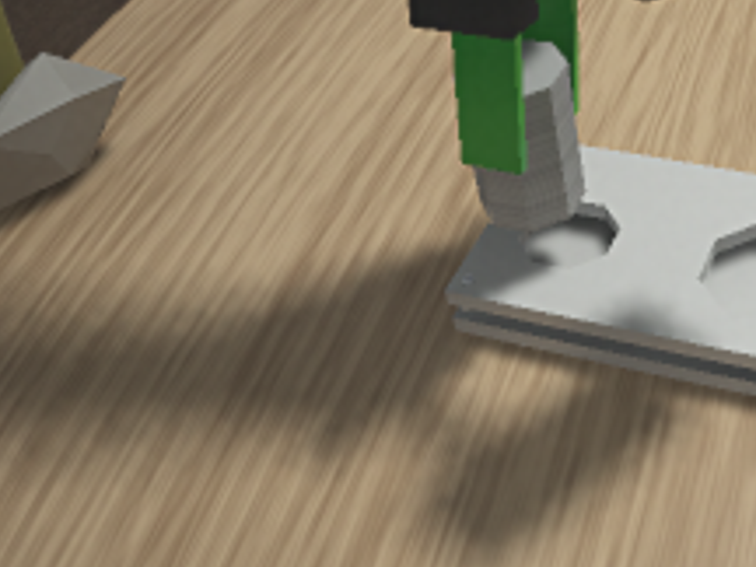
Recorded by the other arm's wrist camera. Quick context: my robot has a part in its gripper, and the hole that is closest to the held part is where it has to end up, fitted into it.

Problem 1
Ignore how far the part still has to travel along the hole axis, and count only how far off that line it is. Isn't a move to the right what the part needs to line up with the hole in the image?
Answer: Yes
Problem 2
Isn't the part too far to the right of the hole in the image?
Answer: No
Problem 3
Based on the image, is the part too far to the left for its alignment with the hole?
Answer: Yes
